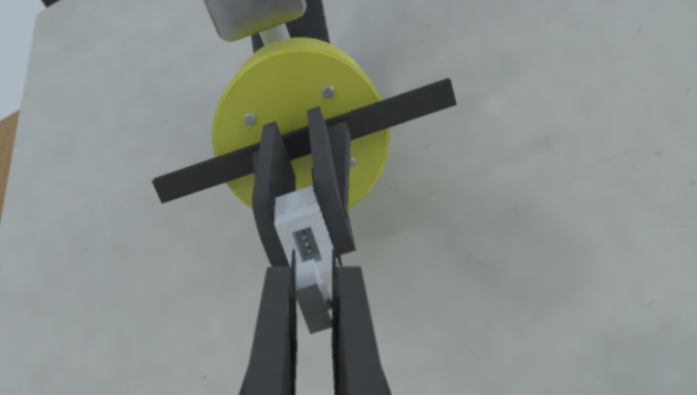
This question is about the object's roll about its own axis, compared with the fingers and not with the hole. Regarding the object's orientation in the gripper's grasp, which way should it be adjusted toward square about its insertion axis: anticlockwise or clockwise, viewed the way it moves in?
Clockwise

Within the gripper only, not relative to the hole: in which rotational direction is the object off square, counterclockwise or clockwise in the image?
Counterclockwise

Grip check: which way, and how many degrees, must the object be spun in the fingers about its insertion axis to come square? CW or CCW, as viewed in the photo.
CW 18°
